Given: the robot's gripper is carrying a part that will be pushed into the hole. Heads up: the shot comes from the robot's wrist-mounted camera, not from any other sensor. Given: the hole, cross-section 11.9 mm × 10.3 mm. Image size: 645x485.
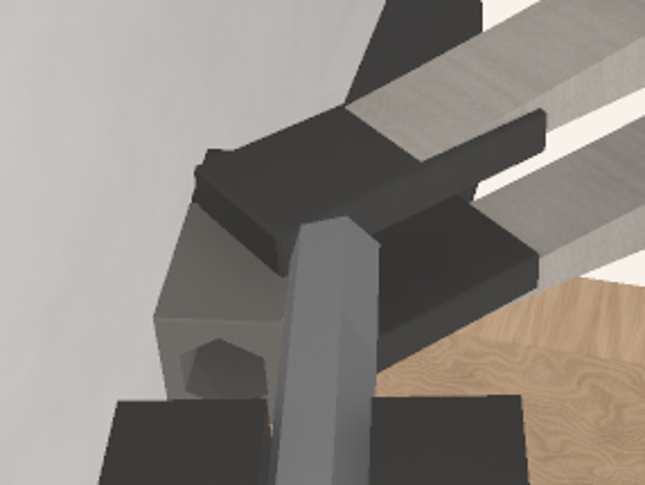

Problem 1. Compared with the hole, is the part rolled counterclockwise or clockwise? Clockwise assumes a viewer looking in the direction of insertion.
clockwise

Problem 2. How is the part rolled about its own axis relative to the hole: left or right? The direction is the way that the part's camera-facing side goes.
right

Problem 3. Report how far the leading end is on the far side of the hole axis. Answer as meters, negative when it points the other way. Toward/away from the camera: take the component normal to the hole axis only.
-0.024

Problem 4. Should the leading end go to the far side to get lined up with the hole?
yes

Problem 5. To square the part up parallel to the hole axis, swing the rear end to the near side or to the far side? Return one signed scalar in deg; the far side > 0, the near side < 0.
3

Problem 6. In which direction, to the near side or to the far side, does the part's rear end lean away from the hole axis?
near side

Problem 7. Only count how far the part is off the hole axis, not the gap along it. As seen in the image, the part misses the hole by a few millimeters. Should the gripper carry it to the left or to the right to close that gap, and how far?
To the left, 9 mm

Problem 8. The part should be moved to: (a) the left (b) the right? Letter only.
a

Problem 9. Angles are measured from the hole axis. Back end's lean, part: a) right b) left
a

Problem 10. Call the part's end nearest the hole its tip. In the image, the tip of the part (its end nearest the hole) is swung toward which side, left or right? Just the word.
left
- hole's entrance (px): [224, 374]
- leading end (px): [334, 252]
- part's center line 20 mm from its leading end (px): [326, 371]
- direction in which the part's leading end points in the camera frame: [-0.01, -0.63, 0.78]
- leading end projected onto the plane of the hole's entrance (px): [336, 244]
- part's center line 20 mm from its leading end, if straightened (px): [311, 375]
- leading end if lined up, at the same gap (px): [222, 382]
